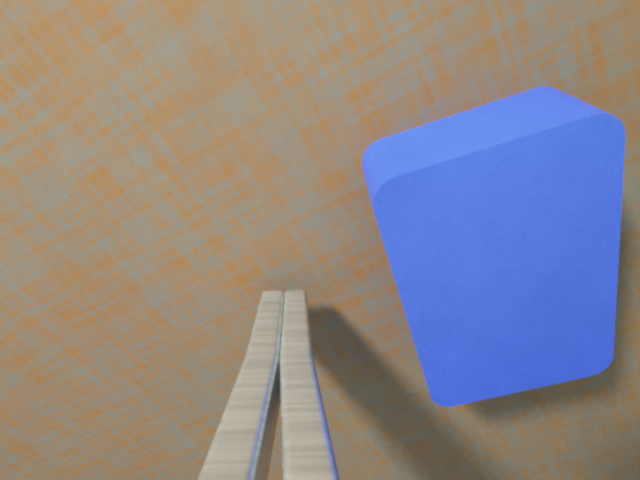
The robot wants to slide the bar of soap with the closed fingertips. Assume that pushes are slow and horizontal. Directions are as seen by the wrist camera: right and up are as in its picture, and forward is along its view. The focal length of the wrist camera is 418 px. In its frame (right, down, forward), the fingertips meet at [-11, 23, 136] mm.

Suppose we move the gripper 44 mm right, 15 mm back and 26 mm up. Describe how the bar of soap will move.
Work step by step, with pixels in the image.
The push goes from [285, 311] to [433, 231].
In the image, it goes mostly right.
The center of mass is at [491, 265]. Projected to the push's height, it's at [486, 257].
The push's line passes above the center of mass.
Pushing right, above the center of mass, turns it clockwise.
Answer: It slides, and turns clockwise by about 20° (seen from above).

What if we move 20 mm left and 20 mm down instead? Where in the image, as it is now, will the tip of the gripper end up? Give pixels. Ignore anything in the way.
[224, 371]

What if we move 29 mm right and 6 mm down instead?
[374, 329]

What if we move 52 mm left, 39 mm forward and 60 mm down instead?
[170, 438]

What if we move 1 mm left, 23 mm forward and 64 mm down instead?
[287, 469]
